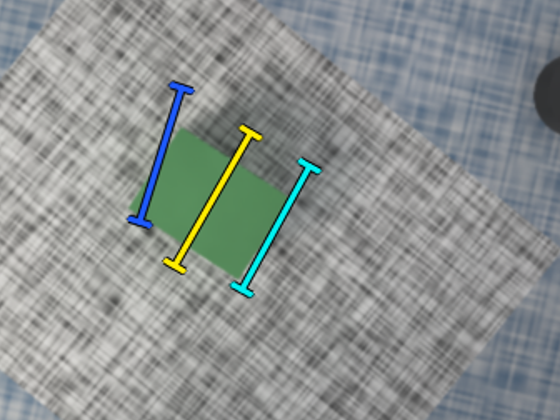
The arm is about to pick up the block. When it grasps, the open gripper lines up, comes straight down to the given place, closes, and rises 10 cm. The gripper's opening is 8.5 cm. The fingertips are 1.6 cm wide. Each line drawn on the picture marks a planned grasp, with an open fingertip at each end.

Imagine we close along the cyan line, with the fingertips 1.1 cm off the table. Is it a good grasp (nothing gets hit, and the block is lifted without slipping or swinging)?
No
